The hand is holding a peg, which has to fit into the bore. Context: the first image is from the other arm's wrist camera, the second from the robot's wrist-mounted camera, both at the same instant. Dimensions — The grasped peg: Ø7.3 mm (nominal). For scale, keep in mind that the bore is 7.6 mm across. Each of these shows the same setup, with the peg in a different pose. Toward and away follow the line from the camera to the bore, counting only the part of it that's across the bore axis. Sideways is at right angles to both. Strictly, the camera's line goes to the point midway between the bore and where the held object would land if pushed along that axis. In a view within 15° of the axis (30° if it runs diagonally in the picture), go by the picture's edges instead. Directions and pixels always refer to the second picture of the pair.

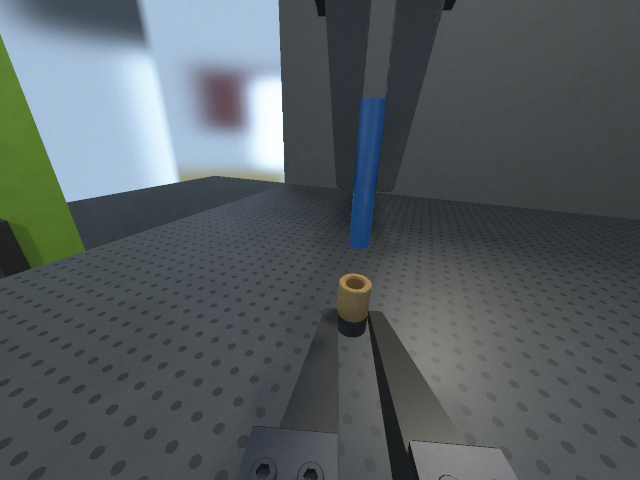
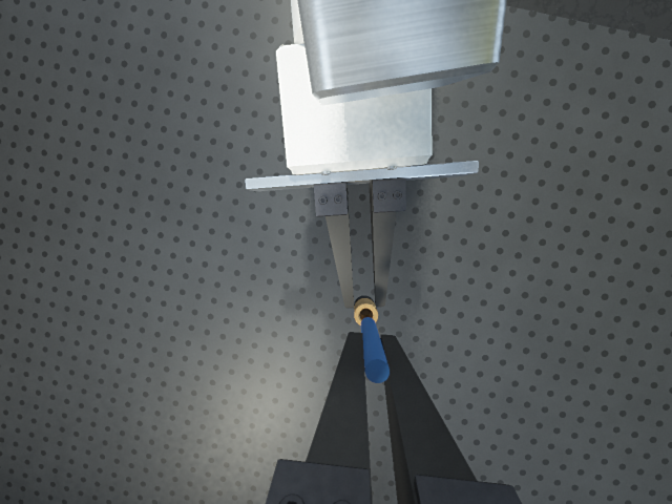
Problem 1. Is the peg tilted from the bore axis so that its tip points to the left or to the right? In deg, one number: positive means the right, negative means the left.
0.0

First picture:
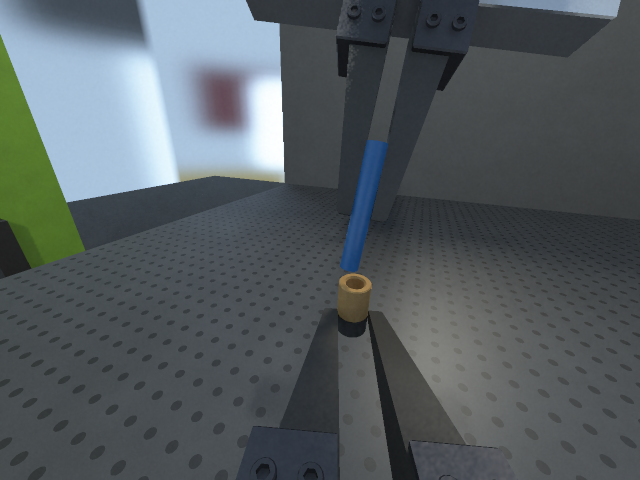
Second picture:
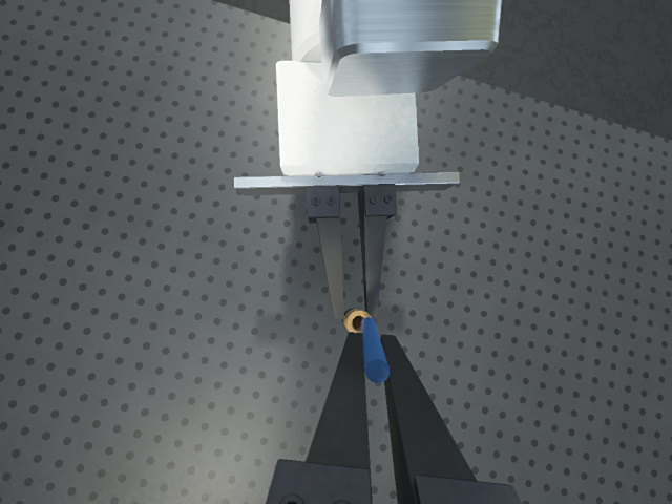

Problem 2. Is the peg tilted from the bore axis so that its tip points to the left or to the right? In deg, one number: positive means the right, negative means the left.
7.8

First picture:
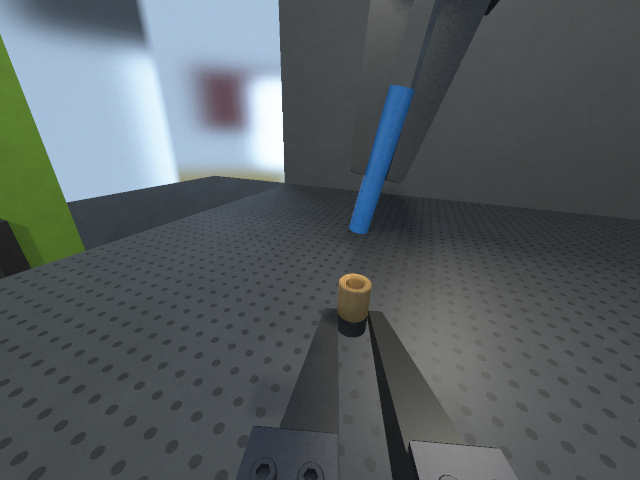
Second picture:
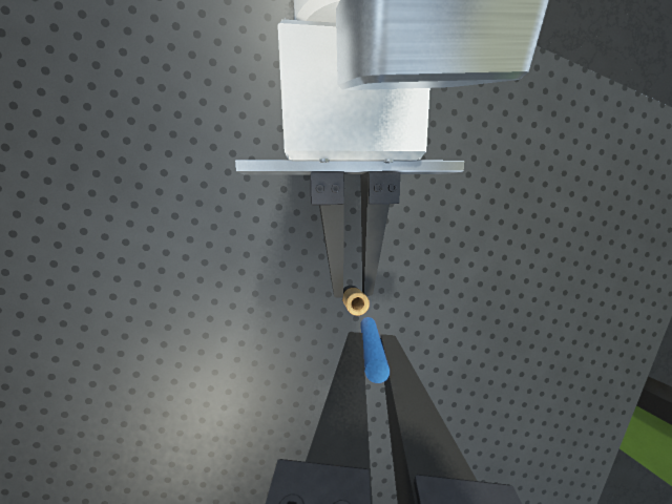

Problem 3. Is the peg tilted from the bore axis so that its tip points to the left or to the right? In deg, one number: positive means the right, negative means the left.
10.6

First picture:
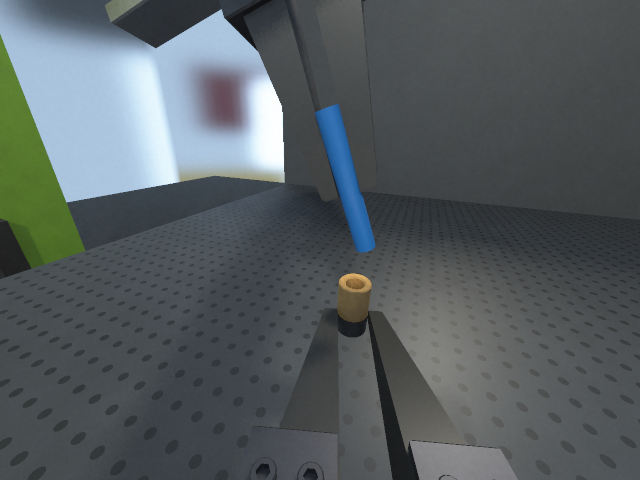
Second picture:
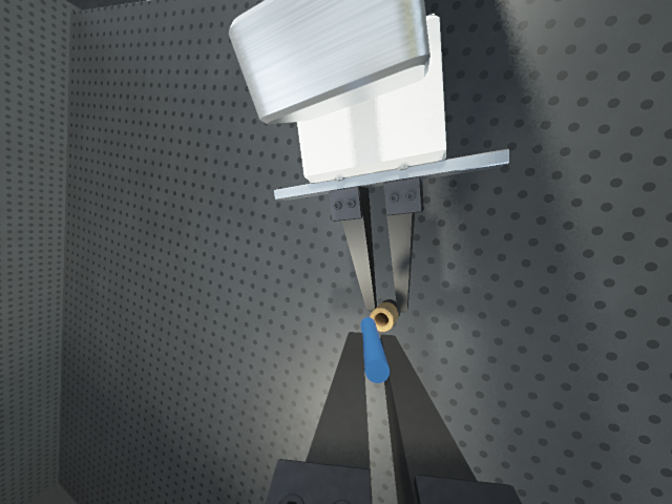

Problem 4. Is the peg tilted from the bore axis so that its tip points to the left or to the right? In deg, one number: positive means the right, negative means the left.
-19.4

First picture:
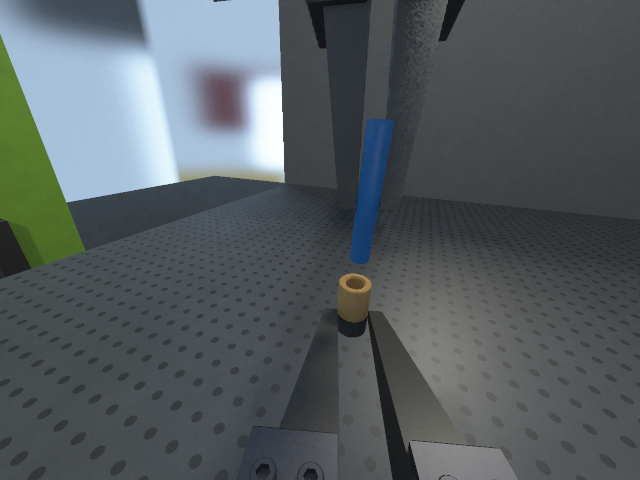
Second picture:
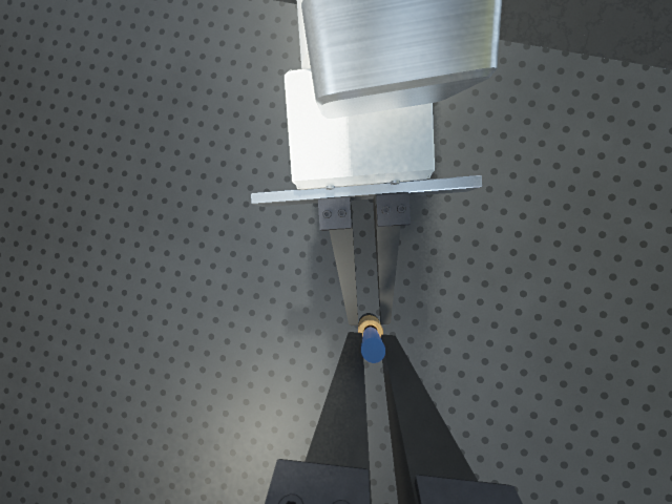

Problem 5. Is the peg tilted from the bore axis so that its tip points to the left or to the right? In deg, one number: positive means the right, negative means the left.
1.6

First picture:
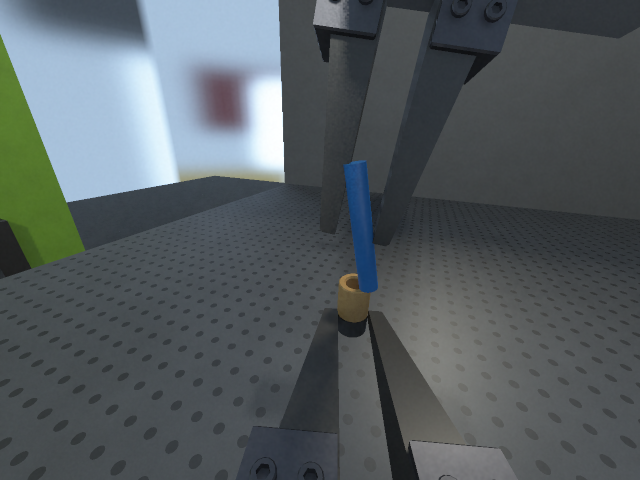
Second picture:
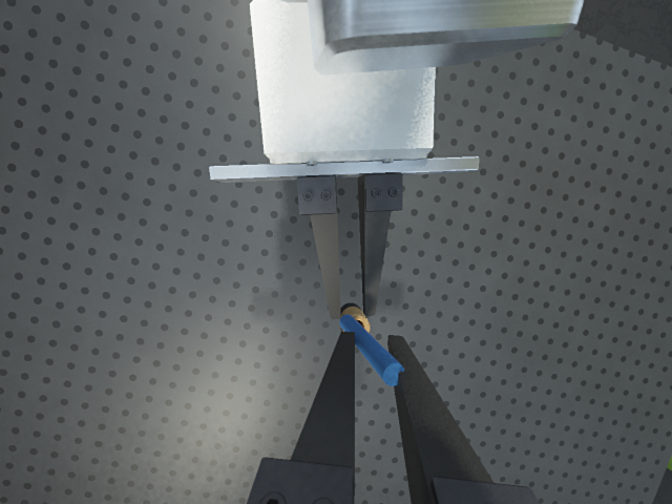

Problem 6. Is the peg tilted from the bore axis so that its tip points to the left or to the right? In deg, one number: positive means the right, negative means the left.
-9.3
